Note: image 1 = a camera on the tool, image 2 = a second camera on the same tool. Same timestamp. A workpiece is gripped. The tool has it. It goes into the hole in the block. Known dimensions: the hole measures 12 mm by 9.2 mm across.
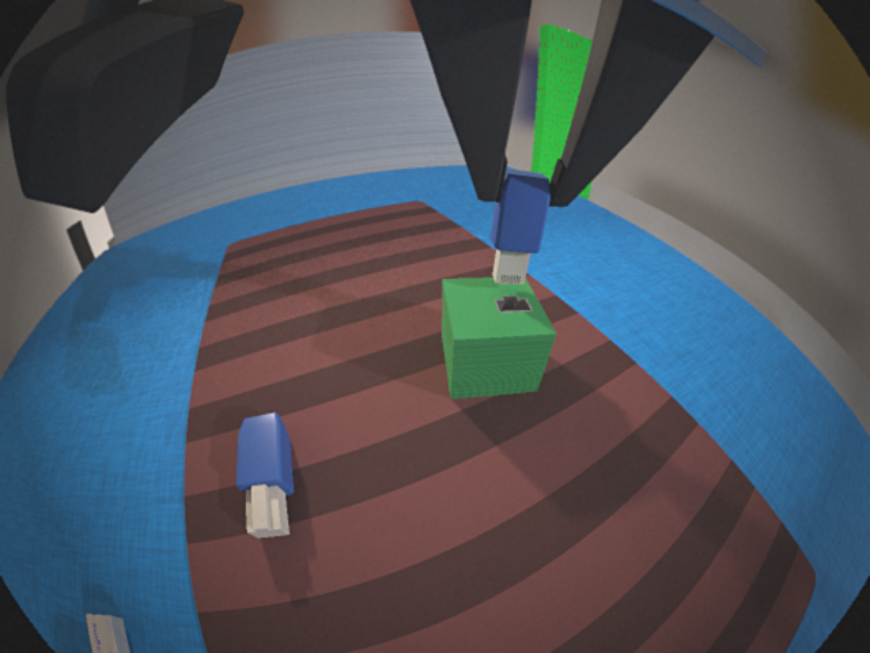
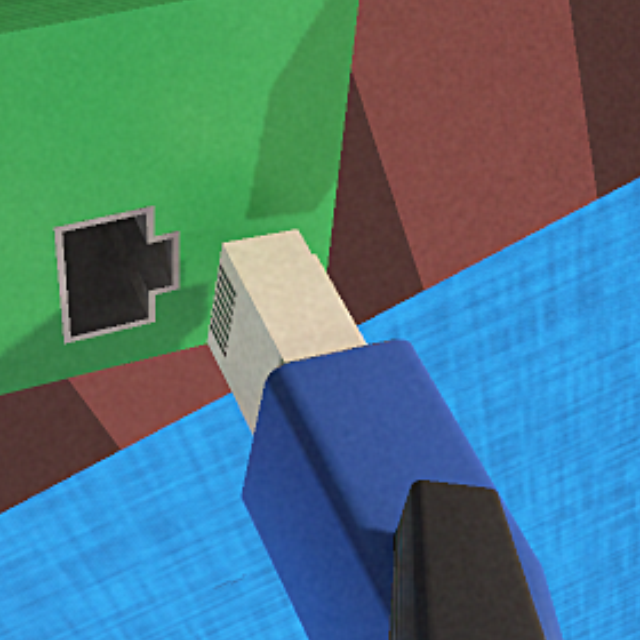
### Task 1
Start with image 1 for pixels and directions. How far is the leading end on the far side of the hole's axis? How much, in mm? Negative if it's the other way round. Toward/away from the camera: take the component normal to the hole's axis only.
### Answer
10

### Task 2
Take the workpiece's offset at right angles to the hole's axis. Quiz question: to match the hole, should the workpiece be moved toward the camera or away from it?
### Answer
Toward it

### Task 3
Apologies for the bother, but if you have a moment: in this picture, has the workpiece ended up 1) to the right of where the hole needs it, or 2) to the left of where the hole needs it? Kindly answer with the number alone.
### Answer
2

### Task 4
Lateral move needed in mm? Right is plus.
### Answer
4 mm

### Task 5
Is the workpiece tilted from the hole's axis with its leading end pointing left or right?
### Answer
left

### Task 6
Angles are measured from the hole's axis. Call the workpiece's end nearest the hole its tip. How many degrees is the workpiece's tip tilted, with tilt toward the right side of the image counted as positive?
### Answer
-1.9°

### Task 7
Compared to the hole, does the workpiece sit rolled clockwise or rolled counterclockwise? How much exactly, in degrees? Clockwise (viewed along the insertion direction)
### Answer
clockwise, 4.4°

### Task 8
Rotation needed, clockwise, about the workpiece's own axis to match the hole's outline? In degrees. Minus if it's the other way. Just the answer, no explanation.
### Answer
-4.4

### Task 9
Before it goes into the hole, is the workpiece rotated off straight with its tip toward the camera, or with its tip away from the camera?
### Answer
It's rotated with its tip toward the camera.

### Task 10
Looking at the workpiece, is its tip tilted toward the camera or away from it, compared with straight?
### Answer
toward
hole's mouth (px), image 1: (513, 305)
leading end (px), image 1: (508, 280)
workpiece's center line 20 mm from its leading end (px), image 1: (516, 233)
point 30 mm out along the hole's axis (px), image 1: (525, 230)
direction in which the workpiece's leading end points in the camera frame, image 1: [-0.04, 0.78, 0.62]
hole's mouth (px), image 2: (107, 276)
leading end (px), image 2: (250, 285)
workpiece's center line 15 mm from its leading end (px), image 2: (320, 419)
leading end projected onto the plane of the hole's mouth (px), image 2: (231, 250)
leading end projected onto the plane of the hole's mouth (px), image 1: (506, 289)

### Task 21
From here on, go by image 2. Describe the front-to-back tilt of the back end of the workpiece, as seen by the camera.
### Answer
Leaning away from the camera

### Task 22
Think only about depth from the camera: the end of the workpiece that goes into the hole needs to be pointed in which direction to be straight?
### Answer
Away from the camera

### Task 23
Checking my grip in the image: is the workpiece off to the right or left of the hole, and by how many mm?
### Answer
Right, 10 mm

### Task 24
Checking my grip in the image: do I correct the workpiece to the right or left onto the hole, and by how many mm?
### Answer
Left, 10 mm
